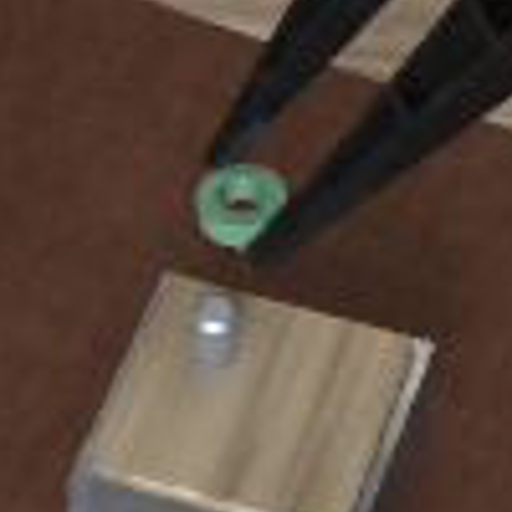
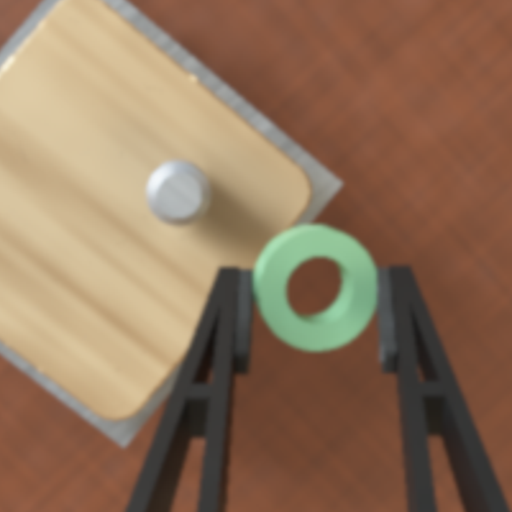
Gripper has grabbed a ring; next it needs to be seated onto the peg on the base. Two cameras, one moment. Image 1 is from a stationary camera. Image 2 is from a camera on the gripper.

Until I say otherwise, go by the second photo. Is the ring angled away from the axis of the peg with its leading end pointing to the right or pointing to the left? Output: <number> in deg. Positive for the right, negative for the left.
-5
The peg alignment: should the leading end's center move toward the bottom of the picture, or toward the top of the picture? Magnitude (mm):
Up, 13.9 mm
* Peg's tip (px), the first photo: (215, 309)
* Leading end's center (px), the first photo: (242, 217)
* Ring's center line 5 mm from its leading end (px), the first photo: (241, 200)
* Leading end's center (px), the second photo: (310, 283)
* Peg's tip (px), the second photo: (178, 195)
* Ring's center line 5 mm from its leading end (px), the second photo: (317, 288)
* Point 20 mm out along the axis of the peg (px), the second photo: (178, 206)
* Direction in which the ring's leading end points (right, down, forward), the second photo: [-0.21, -0.05, 0.98]
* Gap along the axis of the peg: 1.6 mm
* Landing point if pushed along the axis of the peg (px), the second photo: (309, 281)
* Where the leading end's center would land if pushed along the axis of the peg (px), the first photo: (242, 222)
